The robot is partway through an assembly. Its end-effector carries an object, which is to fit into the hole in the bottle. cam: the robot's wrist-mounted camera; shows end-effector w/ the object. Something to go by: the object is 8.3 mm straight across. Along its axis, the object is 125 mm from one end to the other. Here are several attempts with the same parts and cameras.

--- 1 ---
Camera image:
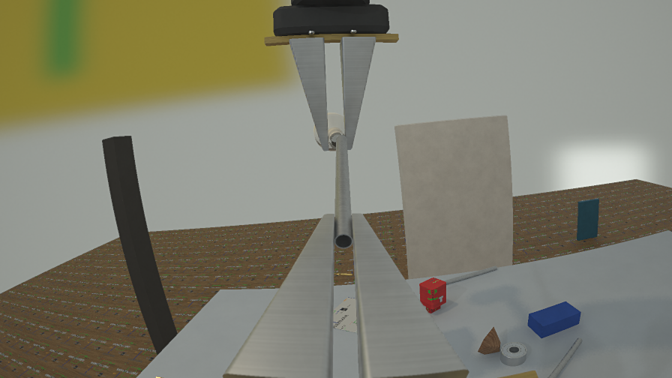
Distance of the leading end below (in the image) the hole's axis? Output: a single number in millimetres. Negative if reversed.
-1.7
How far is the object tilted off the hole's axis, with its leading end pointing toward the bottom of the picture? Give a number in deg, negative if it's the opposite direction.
-13
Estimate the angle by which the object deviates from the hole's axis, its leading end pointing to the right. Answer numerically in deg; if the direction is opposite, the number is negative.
+4
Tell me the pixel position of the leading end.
(341, 139)
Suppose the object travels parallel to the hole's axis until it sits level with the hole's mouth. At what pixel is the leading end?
(340, 138)
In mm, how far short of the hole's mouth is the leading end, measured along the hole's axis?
Unclear when looking along the axis: about 0 to 14 mm. A side view would settle it.

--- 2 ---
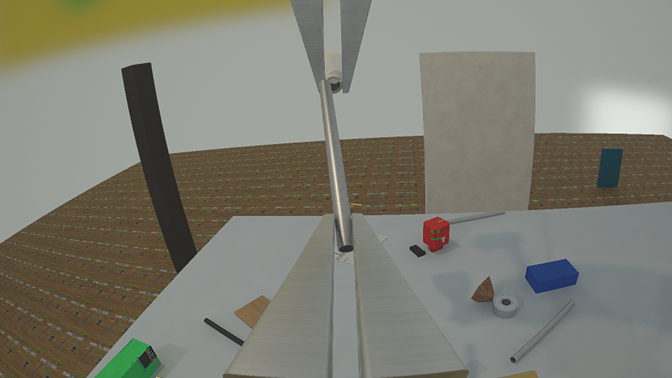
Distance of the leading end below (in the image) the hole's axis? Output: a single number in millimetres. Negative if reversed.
-5.7
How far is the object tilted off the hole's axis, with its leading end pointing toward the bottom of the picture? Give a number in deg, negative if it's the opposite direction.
-24
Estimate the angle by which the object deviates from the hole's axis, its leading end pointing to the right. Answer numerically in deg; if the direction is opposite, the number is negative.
-6
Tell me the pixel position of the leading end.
(324, 84)
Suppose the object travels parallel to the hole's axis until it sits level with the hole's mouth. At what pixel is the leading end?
(326, 77)
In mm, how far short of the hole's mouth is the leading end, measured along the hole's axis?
Unclear when looking along the axis: about 4 to 32 mm. A side view would settle it.

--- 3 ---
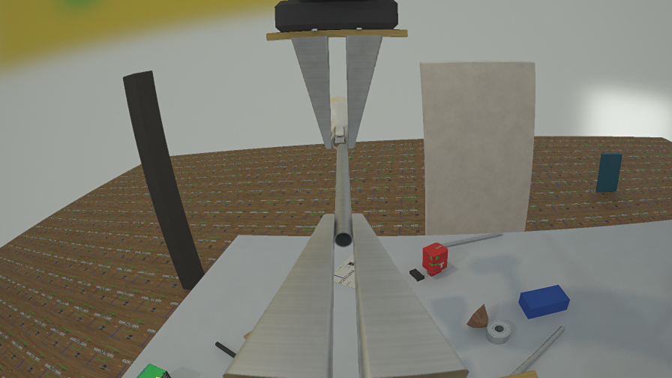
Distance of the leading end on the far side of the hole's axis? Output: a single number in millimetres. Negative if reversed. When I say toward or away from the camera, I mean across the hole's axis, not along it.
+0.9
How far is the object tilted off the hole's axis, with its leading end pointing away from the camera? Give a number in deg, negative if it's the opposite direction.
+4
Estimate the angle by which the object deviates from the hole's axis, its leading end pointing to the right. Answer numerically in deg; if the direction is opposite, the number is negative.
0
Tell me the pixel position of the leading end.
(342, 148)
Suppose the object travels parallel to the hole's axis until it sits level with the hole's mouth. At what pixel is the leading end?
(342, 143)
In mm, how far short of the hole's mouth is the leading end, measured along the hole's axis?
11.6 mm

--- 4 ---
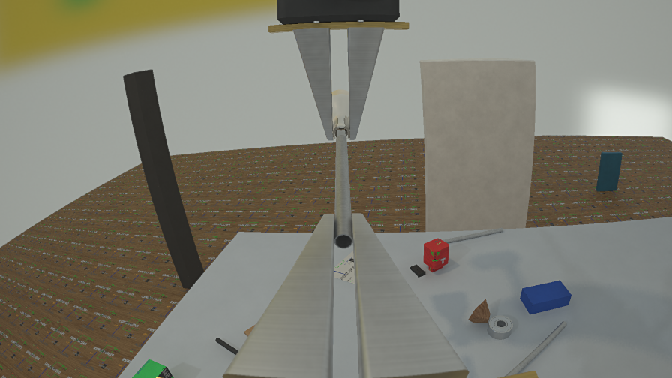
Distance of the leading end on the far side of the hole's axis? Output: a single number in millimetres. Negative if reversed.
0.0
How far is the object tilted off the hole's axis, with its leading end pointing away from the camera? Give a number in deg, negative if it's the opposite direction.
0
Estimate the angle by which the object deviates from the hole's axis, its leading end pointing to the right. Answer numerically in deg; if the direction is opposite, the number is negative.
0
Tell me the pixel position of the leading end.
(341, 139)
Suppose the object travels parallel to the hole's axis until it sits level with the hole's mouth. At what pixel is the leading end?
(341, 133)
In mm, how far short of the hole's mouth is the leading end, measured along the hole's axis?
14.0 mm

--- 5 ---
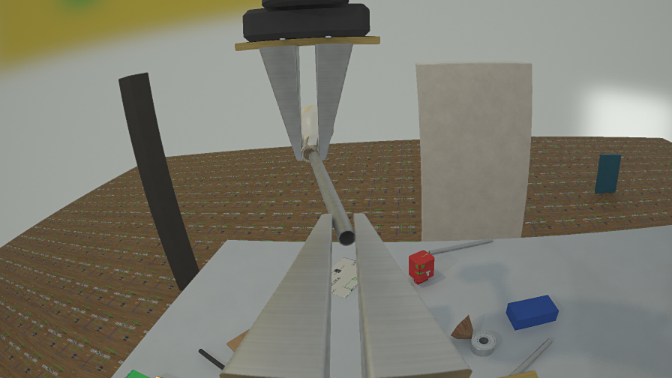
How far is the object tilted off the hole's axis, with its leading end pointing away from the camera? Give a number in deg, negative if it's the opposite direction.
+9
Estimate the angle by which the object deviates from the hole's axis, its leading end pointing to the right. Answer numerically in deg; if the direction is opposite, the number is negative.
-9
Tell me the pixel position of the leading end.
(314, 156)
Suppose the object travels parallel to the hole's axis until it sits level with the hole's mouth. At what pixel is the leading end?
(314, 155)
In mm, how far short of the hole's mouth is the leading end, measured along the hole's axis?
2.8 mm
